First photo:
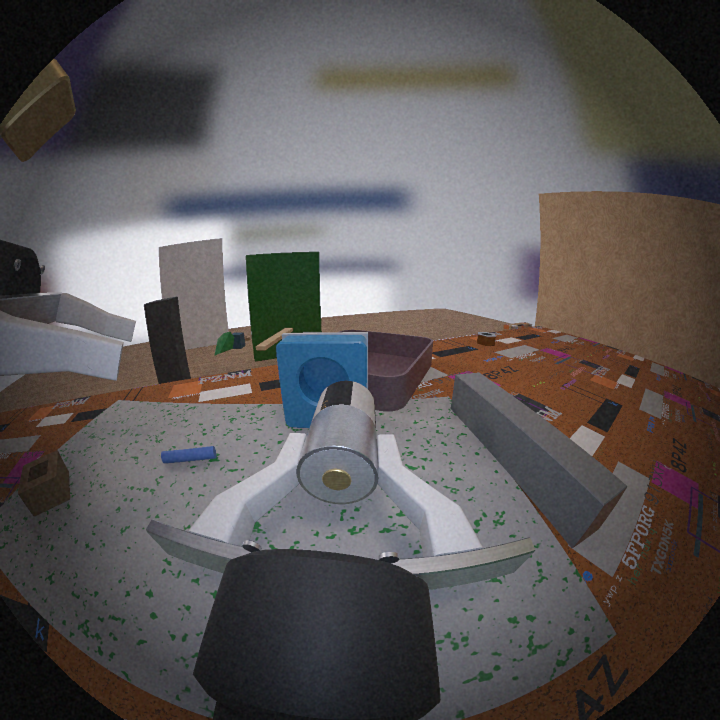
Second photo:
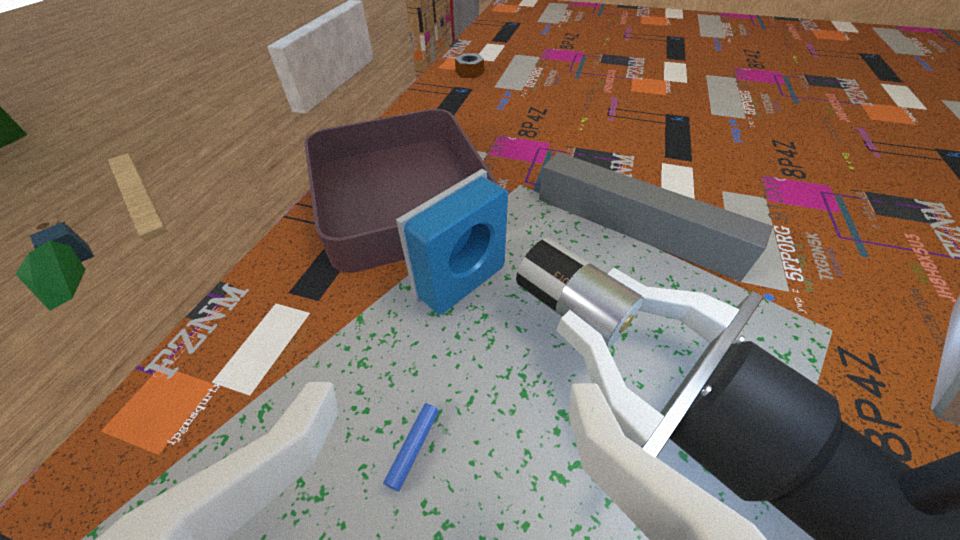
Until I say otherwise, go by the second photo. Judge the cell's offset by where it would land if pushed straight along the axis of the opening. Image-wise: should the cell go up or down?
Down
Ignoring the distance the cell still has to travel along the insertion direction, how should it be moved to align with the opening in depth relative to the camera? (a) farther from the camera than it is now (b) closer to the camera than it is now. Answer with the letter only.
b
